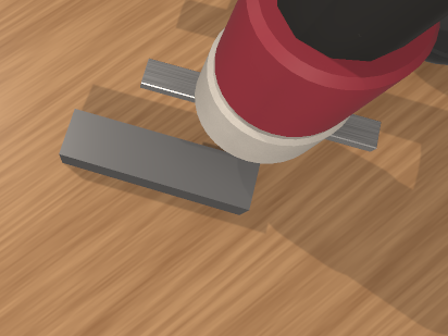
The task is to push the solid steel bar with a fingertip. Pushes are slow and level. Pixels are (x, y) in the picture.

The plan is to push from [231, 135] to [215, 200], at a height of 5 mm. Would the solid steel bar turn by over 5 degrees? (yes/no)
yes
